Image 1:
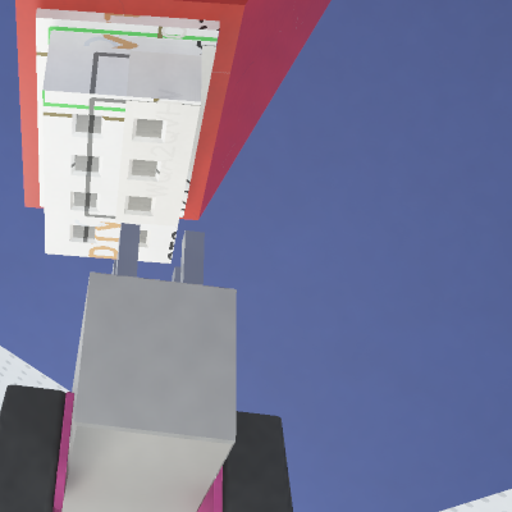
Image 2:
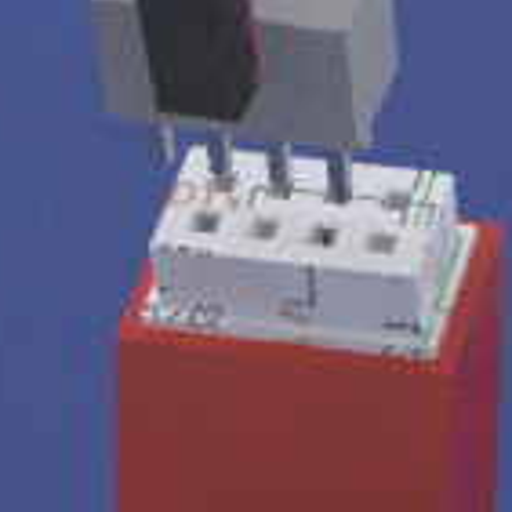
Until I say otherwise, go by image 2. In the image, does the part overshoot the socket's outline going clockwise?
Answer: Yes.
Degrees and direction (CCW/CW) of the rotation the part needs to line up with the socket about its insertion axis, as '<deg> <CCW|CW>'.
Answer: 3.0 CCW
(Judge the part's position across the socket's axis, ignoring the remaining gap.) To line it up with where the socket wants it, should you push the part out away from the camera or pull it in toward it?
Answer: Push out
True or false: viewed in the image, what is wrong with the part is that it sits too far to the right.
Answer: False
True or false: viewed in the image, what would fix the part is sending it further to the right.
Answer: True
